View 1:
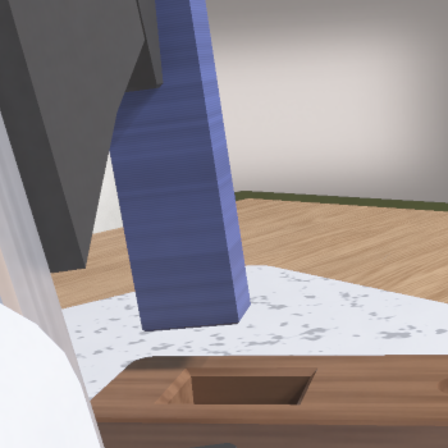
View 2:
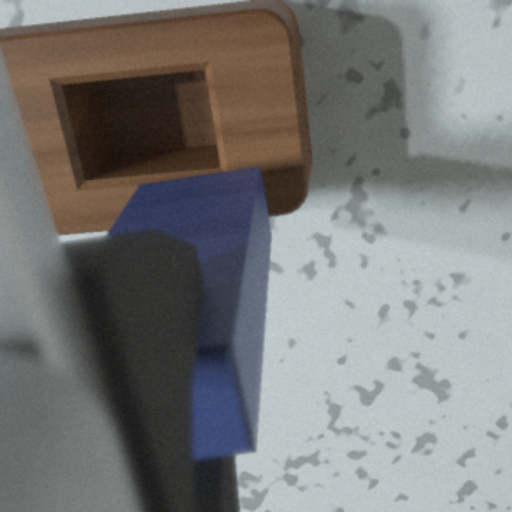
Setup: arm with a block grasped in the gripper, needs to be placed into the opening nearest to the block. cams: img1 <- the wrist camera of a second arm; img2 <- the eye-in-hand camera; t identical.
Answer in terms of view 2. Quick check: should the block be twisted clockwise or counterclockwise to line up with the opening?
clockwise
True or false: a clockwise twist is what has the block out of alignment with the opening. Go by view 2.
False
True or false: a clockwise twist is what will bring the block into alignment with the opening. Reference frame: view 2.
True
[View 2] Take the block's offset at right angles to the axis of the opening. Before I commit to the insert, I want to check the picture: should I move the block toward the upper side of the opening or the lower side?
Move it toward the upper side in the picture.
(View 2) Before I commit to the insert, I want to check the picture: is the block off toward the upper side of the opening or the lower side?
It's off toward the lower side in the picture.
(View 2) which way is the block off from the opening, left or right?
right
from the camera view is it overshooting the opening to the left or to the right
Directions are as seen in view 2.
to the right
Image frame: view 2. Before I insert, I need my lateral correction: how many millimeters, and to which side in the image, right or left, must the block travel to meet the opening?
16 mm, left
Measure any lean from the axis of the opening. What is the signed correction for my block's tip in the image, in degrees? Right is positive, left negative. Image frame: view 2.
3°
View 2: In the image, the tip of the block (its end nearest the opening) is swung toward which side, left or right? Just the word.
left
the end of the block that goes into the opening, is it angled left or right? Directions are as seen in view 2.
left
